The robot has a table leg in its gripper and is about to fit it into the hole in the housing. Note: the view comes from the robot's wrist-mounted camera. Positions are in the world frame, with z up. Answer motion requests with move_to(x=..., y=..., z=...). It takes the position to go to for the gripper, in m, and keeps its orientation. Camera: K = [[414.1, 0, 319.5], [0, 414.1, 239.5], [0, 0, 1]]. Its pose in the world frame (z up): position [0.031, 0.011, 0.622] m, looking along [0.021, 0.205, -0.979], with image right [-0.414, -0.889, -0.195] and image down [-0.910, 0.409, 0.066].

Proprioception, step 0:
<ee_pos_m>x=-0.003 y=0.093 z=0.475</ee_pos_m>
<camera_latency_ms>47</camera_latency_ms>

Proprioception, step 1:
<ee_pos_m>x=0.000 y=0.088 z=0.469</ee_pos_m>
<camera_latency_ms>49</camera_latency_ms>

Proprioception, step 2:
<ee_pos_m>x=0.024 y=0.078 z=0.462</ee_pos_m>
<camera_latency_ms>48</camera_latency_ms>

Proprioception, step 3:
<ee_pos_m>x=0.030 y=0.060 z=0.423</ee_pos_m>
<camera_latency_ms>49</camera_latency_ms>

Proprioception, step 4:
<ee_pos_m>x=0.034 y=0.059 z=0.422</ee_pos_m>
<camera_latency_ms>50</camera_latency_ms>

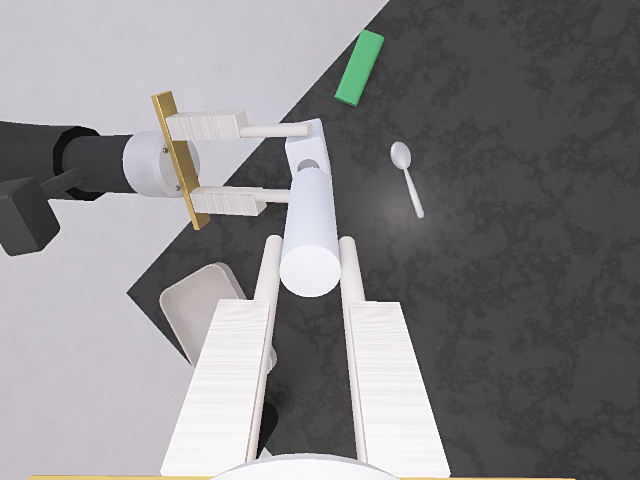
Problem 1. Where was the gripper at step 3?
x=0.030 y=0.060 z=0.423
